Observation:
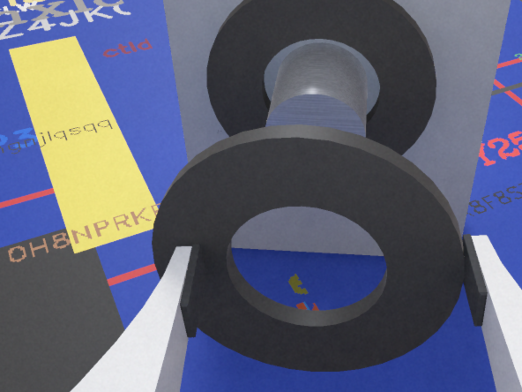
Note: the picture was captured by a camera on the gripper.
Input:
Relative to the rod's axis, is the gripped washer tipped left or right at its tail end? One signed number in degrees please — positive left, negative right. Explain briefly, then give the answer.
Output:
Leading end at (309, 255)
10 mm back along its center line: (302, 289)
If it were straight, that would be at (304, 292)
The difference has a component of 2.5 px left
At about 5.16 px/mm, that's 2.5 / 5.16 = 0.5 mm
Its tail end leans asin(0.5 / 10) = 3° that way, so its leading end points right
Answer: +3

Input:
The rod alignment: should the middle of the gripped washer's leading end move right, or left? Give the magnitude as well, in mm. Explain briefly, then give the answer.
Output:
Leading end at (309, 255), rod at (315, 136)
Gap along the axis ≈ 39.8 mm
Pushed straight on, it lands at (322, 139)
Its miss has a component of 7.4 px right
Scale that way ≈ 4.01 px/mm
Offset = 7.4 / 4.01 = 1.8 mm
Answer: 1.8 mm left

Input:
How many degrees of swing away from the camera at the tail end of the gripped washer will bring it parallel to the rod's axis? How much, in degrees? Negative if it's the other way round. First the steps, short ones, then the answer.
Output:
Leading end at (309, 255)
10 mm back along its center line: (302, 289)
If it were straight, that would be at (304, 292)
The difference has a component of 2.5 px closer to the camera
At about 3.38 px/mm, that's 2.5 / 3.38 = 0.7 mm
Its tail end leans asin(0.7 / 10) = 4° that way, so its leading end points farther from the camera
Answer: +4
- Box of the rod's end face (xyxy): [265, 94, 365, 175]
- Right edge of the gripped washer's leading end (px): (458, 277)
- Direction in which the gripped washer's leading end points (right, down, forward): [0.09, -0.59, 0.80]
